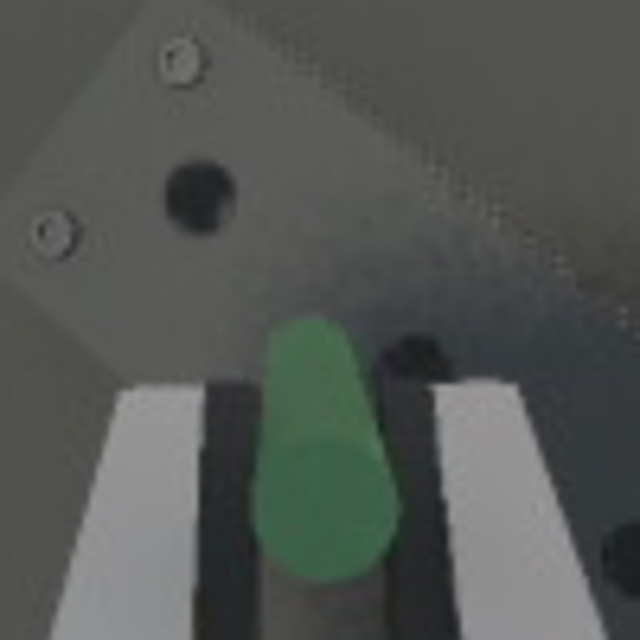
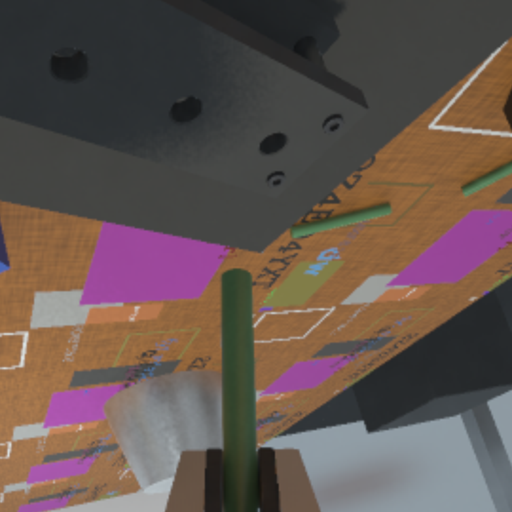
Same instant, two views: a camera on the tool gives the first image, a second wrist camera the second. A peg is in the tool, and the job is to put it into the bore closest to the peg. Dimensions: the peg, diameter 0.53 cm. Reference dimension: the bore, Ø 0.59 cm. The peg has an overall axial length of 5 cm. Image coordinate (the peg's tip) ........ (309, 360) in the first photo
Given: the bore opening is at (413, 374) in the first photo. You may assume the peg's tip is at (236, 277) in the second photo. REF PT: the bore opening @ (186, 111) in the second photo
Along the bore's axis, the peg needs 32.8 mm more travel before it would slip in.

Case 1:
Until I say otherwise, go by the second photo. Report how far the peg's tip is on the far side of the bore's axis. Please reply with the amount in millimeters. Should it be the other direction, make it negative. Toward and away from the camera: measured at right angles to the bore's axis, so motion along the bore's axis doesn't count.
1.3
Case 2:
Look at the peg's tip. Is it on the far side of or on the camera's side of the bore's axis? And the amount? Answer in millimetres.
Far side, 1.3 mm
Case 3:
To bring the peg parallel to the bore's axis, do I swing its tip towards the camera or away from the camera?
Towards
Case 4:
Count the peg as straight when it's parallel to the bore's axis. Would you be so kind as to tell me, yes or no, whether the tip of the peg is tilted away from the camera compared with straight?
Yes
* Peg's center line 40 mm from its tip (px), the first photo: (320, 465)
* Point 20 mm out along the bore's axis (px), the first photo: (355, 378)
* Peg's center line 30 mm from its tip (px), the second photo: (239, 447)
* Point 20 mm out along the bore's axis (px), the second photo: (216, 207)
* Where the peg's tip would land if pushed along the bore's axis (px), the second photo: (187, 116)
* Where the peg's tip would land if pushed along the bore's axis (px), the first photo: (413, 356)
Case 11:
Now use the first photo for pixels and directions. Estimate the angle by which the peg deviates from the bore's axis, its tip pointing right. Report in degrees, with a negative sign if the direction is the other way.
-15
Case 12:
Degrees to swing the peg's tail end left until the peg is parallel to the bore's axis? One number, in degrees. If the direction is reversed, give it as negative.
15
